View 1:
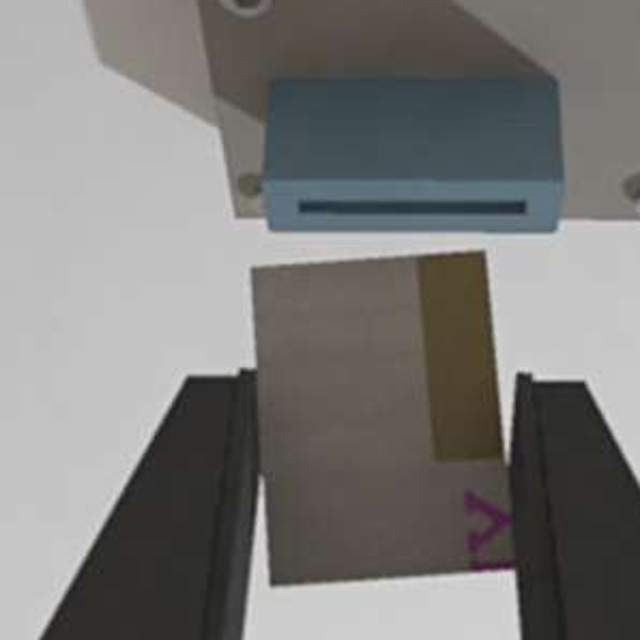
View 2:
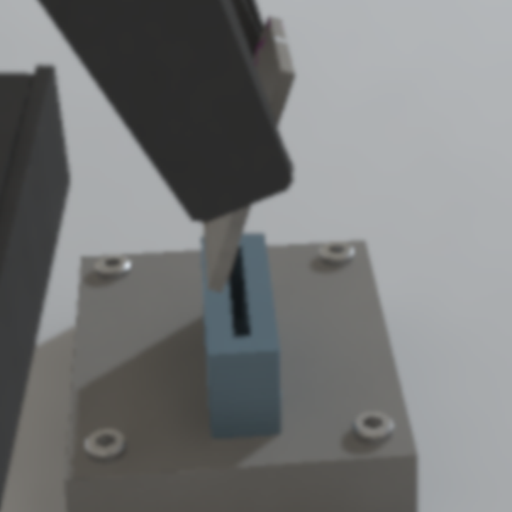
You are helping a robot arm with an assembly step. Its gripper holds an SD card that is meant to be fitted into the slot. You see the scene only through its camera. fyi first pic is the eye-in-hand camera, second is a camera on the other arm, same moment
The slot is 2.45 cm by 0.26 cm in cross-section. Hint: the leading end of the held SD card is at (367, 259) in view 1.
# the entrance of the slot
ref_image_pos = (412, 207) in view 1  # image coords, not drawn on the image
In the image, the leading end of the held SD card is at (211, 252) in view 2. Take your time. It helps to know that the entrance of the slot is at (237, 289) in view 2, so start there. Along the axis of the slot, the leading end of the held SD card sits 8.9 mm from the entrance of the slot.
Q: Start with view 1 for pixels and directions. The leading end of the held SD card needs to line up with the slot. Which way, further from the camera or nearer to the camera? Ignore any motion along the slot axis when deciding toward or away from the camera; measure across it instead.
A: Further
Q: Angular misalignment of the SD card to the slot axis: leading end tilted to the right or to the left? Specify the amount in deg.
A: Left, 5 degrees
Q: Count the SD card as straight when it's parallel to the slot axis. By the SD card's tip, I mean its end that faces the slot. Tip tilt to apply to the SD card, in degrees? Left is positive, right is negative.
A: -5°
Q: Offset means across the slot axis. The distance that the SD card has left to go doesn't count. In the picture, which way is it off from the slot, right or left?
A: left
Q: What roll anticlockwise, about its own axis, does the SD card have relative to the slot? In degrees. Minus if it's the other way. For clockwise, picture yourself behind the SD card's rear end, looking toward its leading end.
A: -1
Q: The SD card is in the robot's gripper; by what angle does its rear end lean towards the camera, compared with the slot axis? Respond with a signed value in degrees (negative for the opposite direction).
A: -19
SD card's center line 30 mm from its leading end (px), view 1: (391, 558)
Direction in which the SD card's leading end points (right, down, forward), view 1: [-0.07, -0.98, 0.20]
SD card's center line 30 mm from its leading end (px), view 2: (277, 56)
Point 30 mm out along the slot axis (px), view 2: (231, 100)
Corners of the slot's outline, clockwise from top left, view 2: (225, 246), (242, 245), (251, 336), (233, 337)
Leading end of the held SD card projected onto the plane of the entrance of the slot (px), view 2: (213, 308)
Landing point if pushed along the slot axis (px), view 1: (369, 188)
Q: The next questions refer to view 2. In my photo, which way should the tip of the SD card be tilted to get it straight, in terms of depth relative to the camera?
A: Away from the camera
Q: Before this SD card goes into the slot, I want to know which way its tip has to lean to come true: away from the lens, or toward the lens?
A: Away from the lens
